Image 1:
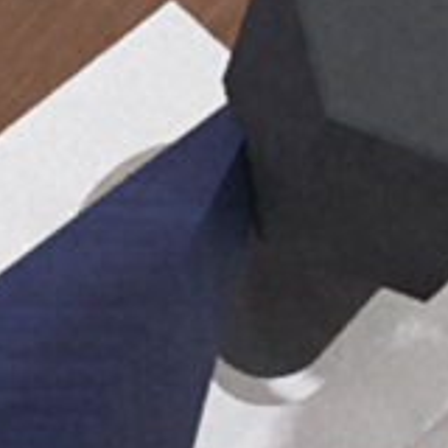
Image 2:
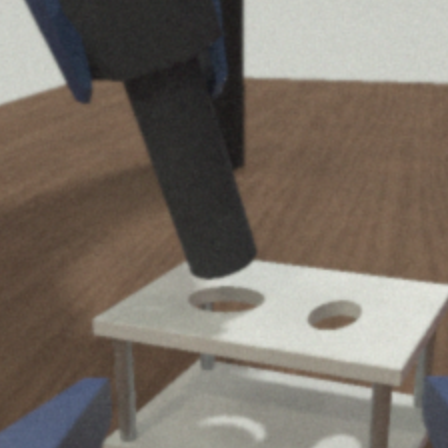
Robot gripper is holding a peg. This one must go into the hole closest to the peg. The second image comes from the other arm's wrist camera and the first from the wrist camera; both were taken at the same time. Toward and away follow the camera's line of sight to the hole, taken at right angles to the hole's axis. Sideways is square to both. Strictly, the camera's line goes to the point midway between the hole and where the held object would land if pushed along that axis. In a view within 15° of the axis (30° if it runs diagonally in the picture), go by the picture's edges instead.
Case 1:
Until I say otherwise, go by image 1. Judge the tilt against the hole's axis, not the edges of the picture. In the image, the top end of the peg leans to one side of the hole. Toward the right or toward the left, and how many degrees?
Toward the right, 17°
